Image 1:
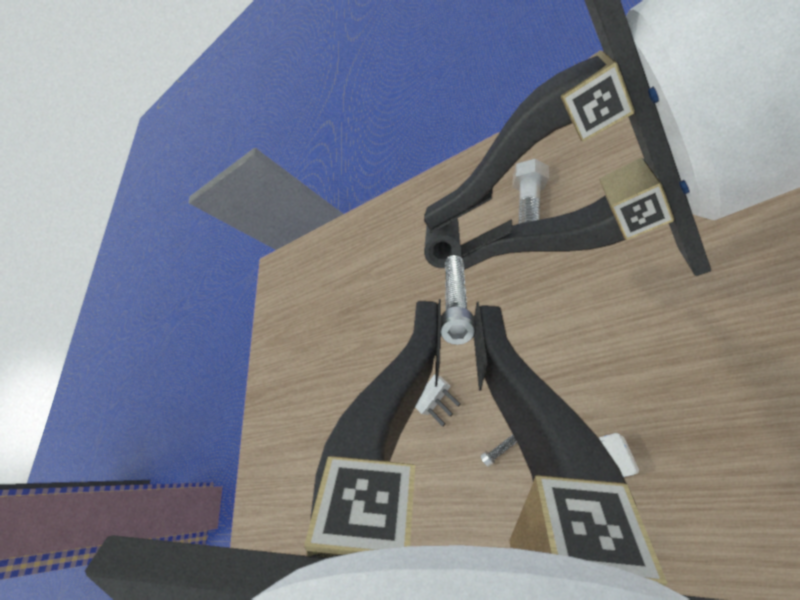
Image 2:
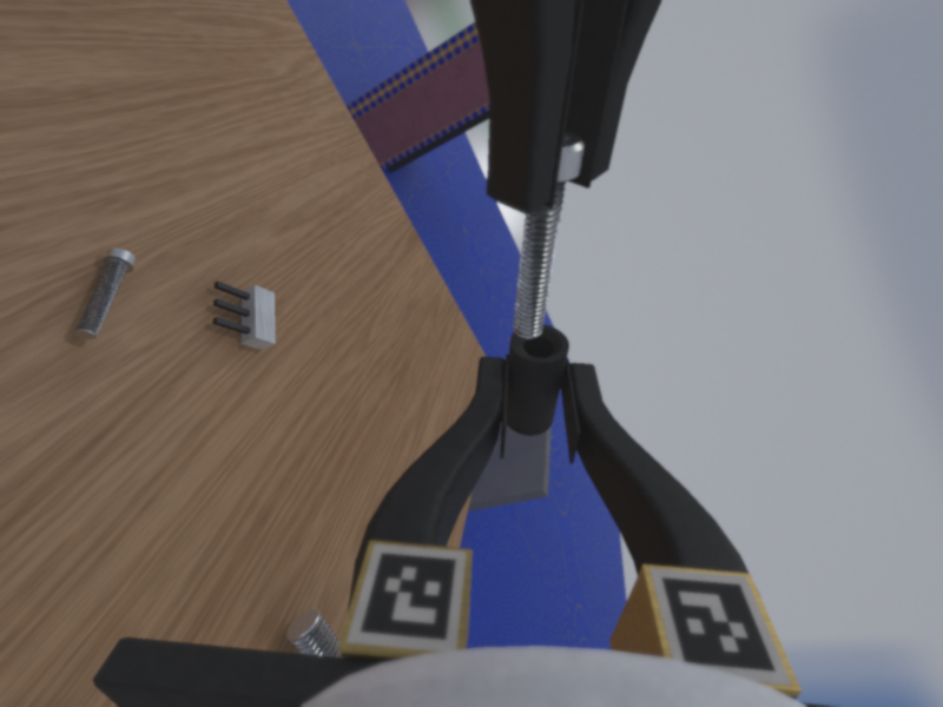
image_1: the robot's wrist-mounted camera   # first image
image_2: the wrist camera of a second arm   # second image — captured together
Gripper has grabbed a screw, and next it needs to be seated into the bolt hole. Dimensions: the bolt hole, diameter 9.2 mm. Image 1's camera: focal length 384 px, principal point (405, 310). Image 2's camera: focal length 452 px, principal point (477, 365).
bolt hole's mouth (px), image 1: (442, 252)
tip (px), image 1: (454, 262)
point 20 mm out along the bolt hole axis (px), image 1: (442, 274)
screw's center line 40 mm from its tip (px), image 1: (456, 317)
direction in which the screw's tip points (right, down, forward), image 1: [0.08, -0.58, 0.81]
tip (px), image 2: (527, 329)
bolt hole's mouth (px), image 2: (539, 342)
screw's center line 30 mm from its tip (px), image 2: (541, 226)
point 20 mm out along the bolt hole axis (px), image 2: (549, 283)
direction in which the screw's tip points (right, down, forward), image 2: [-0.02, 0.71, 0.70]
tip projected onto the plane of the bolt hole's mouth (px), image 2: (525, 349)
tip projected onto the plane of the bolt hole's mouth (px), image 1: (453, 255)
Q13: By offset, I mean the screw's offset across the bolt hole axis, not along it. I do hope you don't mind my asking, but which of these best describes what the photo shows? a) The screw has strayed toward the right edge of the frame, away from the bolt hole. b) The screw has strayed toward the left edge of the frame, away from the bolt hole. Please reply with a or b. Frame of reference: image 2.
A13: b
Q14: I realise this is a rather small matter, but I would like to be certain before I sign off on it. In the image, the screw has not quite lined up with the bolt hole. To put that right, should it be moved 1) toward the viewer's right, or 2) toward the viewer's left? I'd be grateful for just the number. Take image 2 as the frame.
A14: 1
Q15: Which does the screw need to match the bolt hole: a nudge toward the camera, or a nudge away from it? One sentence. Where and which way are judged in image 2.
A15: It needs a nudge away from the camera.
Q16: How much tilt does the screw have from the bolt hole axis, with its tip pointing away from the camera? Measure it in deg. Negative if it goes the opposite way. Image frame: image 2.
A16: 0.0
